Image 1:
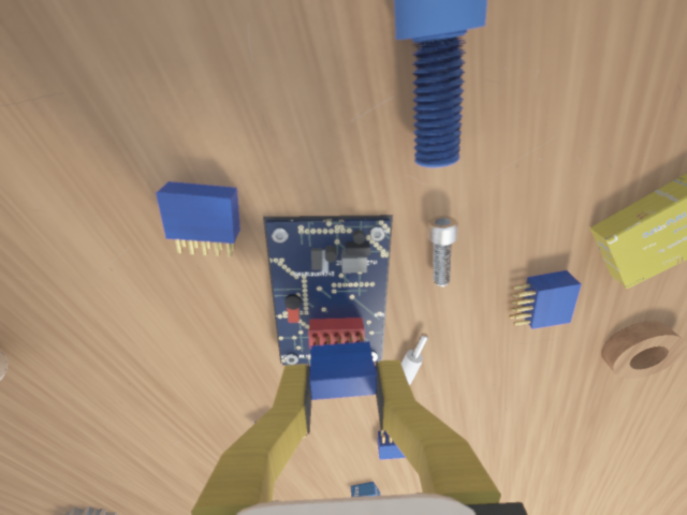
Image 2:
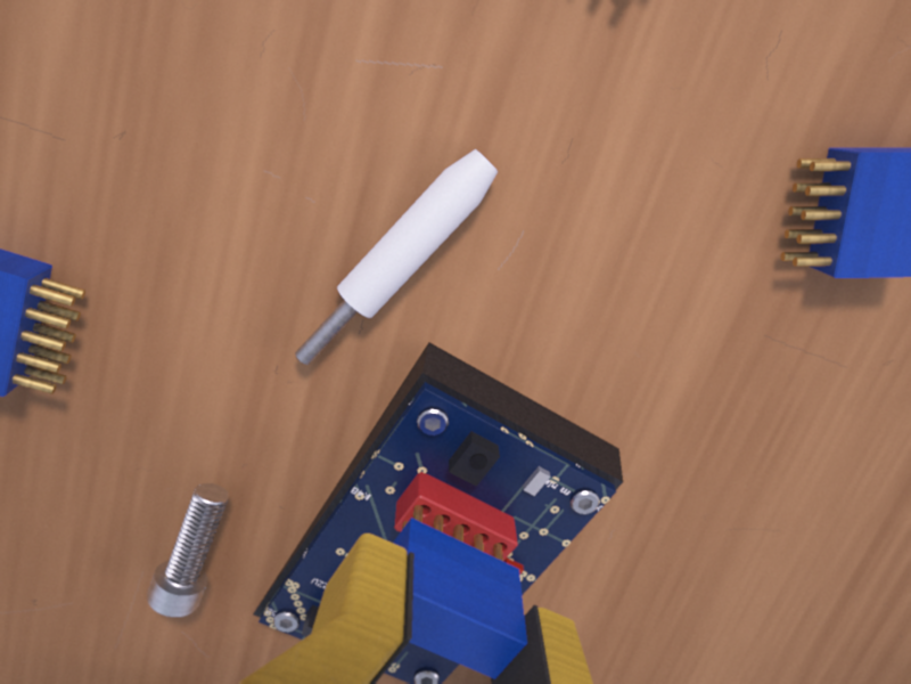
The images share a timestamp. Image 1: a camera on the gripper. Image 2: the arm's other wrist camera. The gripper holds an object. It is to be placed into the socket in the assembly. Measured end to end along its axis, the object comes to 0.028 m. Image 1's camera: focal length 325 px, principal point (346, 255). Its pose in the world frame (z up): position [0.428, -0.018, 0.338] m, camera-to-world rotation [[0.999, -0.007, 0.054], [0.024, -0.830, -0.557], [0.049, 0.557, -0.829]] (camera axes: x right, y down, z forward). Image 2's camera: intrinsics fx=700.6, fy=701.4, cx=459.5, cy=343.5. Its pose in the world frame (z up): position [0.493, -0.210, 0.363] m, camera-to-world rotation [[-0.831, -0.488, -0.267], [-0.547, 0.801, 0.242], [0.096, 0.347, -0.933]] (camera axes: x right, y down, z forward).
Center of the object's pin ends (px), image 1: (339, 340)
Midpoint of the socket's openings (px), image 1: (336, 339)
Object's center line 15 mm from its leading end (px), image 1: (341, 364)
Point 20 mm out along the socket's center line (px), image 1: (337, 371)
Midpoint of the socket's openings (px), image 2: (456, 537)
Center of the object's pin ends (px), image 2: (452, 535)
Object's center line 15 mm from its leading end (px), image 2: (452, 585)
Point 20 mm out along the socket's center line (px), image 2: (459, 607)
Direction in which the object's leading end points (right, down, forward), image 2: [0.00, -0.43, 0.90]
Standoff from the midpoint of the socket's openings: 1 mm
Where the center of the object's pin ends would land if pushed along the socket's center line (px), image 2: (452, 534)
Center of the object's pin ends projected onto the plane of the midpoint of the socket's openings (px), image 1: (339, 339)
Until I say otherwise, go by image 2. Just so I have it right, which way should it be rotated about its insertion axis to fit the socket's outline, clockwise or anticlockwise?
Clockwise
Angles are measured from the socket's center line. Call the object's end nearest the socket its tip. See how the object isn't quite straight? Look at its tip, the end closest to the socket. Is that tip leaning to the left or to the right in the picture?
Right
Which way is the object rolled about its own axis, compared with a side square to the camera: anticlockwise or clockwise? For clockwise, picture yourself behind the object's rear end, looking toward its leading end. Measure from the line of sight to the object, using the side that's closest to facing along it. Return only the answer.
Clockwise
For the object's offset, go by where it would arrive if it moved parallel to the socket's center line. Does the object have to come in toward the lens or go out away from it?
out
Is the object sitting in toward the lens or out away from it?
in
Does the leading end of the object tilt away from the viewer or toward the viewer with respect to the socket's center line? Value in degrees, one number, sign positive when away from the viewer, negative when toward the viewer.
1
